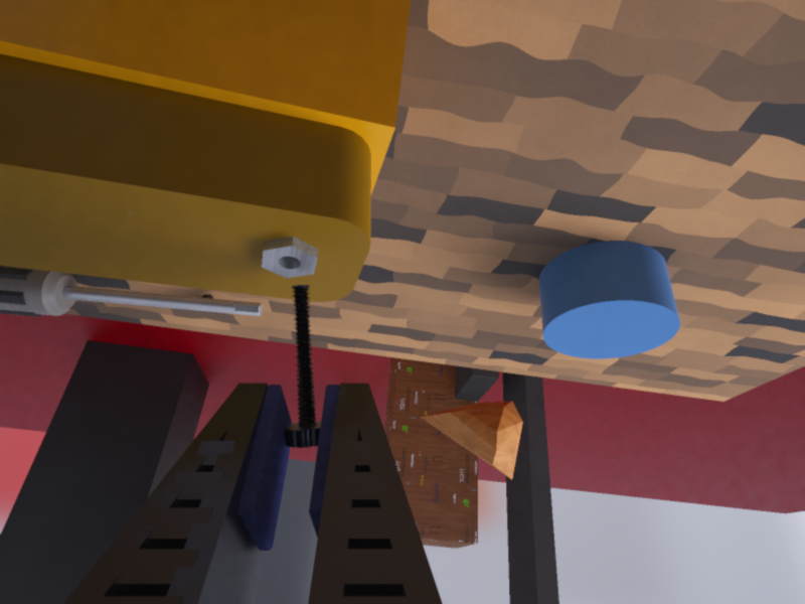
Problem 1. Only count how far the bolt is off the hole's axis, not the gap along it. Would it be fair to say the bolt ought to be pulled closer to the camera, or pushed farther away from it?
pulled
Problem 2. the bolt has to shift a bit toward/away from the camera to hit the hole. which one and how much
toward, 3.5 mm
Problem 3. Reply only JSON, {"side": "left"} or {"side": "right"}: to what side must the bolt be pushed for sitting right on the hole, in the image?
{"side": "left"}
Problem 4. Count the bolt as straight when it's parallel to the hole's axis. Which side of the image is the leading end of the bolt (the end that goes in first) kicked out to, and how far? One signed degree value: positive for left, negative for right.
8°
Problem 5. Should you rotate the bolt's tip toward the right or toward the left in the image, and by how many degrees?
Toward the right, 8°
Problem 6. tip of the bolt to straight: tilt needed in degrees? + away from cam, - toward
+25°
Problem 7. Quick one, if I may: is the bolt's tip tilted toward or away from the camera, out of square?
Toward
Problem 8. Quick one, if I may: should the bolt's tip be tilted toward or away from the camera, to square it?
Away
